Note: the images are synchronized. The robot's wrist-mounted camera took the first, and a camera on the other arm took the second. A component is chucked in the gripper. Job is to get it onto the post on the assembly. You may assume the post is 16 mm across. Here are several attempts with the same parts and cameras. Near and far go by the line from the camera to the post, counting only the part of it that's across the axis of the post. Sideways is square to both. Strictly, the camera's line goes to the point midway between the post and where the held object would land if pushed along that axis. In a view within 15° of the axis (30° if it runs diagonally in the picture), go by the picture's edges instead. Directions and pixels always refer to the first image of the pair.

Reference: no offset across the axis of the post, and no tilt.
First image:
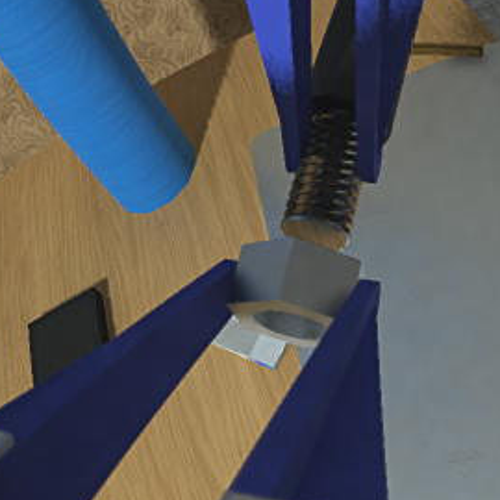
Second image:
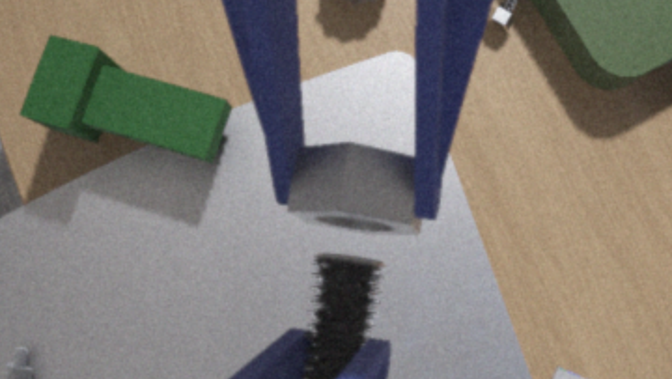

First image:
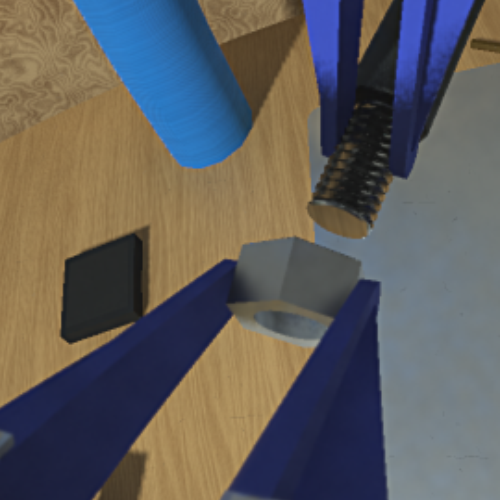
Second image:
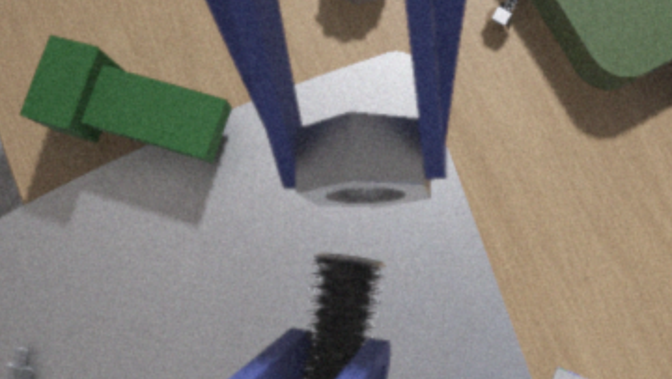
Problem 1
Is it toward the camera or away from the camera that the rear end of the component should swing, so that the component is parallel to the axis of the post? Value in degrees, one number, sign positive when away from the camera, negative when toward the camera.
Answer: 4
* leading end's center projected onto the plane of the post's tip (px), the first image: (328, 215)
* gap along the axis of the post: 13.0 mm

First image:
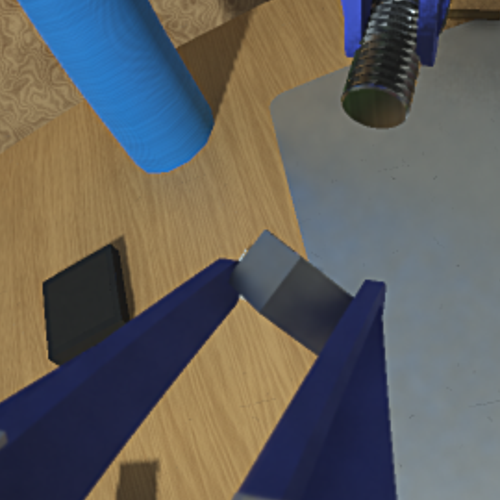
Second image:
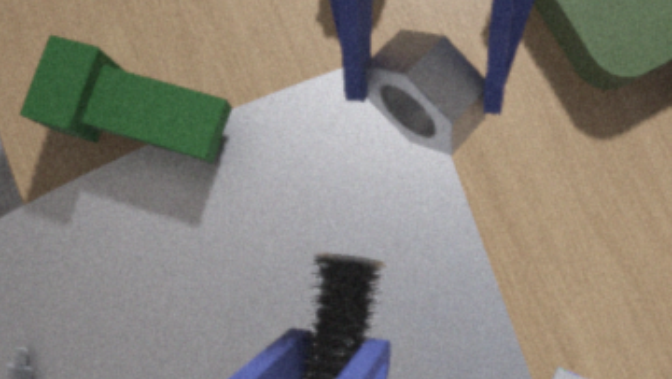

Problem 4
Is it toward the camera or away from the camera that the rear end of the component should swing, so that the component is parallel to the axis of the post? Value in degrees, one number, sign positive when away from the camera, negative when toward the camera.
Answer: -21
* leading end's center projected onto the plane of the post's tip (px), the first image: (354, 132)
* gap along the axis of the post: 35.9 mm

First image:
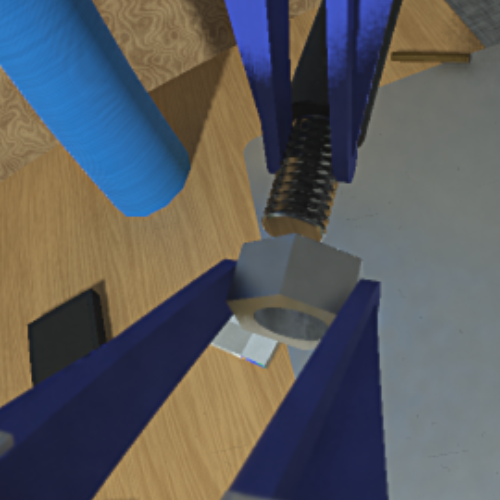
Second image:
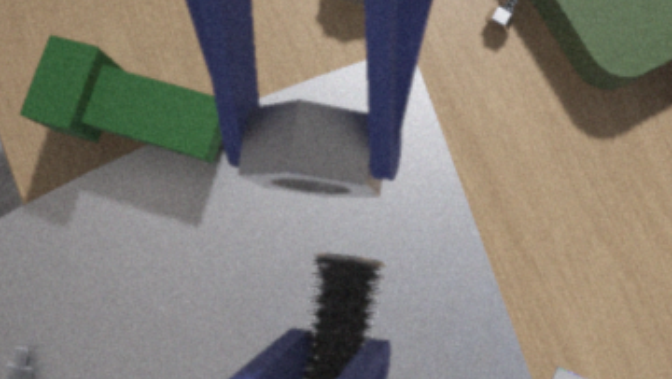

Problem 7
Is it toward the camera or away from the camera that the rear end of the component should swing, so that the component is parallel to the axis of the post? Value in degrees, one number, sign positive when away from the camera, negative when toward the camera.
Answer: 3
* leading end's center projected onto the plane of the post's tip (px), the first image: (319, 216)
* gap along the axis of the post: 12.4 mm

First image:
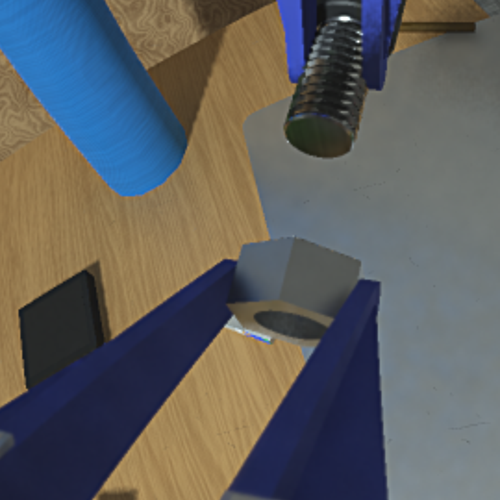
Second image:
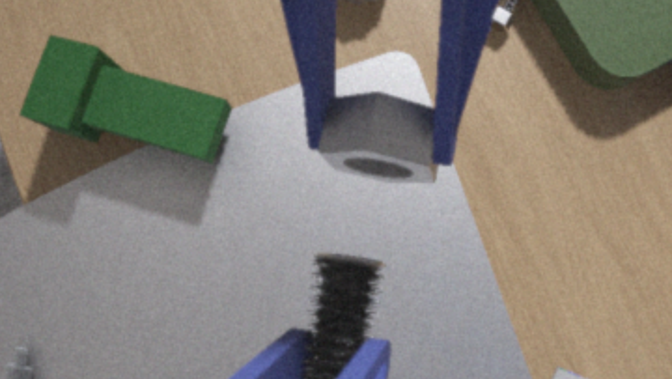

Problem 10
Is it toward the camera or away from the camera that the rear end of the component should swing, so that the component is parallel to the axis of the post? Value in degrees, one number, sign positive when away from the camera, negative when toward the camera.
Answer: -1
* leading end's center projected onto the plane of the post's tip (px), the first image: (327, 176)
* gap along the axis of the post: 23.0 mm
